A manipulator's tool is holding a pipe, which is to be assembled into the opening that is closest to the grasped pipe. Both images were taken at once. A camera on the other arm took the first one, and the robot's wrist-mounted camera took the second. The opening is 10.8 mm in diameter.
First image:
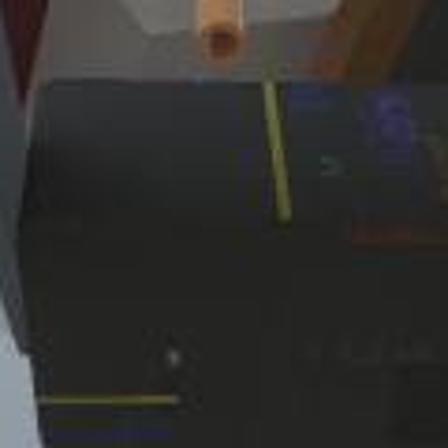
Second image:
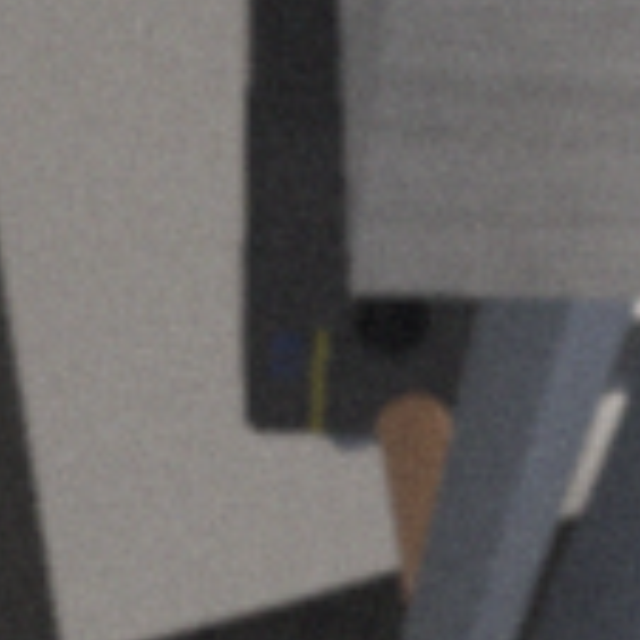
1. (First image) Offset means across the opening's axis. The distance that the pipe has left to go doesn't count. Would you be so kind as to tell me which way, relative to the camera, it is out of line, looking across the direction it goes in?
Away from the camera
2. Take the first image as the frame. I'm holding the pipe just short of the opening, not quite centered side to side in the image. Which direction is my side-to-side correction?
Leftward.
